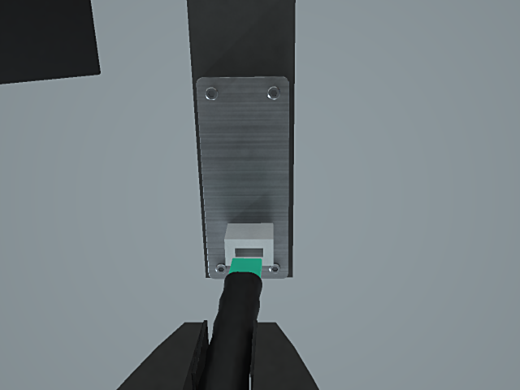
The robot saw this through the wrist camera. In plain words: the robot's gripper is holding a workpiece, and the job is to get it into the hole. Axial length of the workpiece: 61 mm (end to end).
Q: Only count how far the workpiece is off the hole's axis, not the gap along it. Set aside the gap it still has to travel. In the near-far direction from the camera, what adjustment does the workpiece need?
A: Move it farther from the camera.

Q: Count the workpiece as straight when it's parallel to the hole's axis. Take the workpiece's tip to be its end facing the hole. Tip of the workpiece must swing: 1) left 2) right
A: 1

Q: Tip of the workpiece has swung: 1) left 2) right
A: 2

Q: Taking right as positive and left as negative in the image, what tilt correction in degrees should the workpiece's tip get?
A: -3°

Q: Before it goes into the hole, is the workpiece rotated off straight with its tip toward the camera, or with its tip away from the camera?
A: It's rotated with its tip toward the camera.

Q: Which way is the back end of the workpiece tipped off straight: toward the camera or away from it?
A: The back end is tipped away from the camera.

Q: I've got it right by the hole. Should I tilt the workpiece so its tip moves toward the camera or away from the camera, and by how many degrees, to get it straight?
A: Tip away from the camera, 4°
